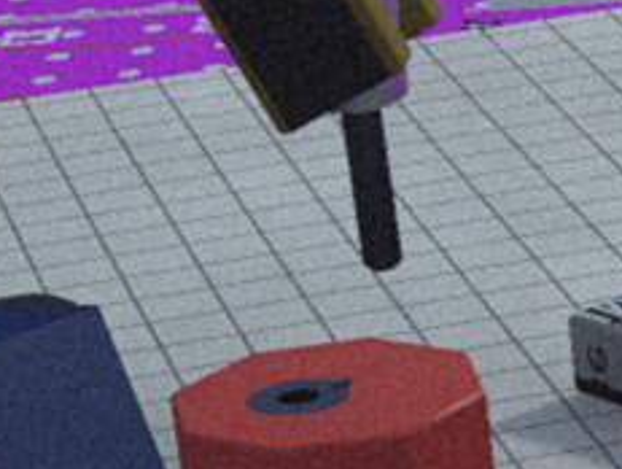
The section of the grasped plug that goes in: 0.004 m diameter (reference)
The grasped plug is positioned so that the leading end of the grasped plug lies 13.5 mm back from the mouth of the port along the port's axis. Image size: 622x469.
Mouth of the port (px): (298, 397)
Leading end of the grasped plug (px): (383, 266)
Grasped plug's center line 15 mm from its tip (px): (362, 123)
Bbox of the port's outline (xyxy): [275, 389, 320, 404]
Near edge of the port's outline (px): (299, 404)
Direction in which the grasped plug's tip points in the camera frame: [0.09, 0.86, 0.51]
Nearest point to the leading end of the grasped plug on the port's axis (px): (281, 268)
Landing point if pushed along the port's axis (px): (399, 395)
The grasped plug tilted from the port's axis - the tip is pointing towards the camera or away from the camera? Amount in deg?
Away, 6°
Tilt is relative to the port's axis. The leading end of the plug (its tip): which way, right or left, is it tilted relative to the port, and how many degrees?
Right, 2°
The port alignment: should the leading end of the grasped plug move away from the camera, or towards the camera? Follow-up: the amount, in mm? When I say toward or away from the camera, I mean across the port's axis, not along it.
Away, 3 mm
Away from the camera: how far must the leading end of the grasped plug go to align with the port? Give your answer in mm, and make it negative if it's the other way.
3
